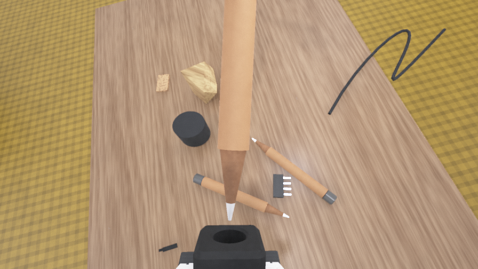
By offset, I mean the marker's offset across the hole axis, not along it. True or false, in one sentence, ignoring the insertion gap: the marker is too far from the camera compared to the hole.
True, it is too far from the camera.
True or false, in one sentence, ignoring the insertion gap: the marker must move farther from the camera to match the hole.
False, it must not move farther from the camera.
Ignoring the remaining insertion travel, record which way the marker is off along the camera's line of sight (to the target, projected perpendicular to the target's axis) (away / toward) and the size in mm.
Away, 2.2 mm
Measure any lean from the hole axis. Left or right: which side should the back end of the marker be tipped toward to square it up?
Left
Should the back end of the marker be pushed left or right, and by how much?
Left, 2°
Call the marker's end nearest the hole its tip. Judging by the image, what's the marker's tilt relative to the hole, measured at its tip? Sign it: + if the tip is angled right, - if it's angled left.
-2°
